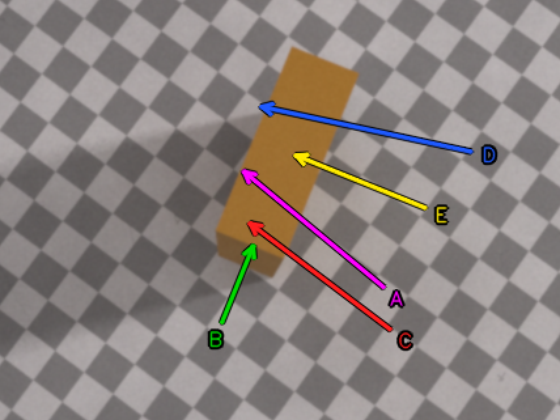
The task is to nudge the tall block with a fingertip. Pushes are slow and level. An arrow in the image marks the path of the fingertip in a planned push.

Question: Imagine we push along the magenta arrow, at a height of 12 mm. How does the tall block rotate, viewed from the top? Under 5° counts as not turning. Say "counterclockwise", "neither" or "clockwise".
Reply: clockwise
